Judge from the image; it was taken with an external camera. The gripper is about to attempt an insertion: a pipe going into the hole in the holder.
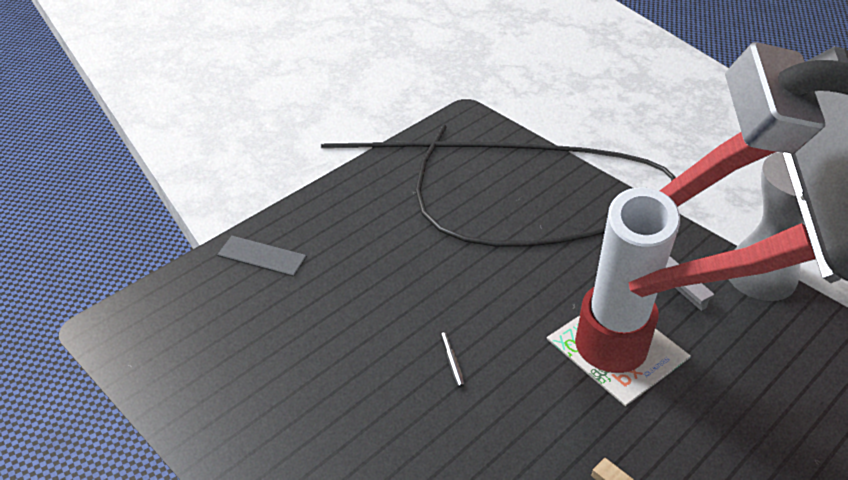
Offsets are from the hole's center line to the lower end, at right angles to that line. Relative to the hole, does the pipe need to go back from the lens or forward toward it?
Back from the lens, 8.4 mm.
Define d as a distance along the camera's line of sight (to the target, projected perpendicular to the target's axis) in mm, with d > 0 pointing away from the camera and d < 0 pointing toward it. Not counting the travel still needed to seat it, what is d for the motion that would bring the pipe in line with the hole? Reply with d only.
8.4
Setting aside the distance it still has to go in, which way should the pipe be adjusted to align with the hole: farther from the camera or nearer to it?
Farther
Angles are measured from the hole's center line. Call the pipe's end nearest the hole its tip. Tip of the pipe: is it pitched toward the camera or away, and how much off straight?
Away, 17°
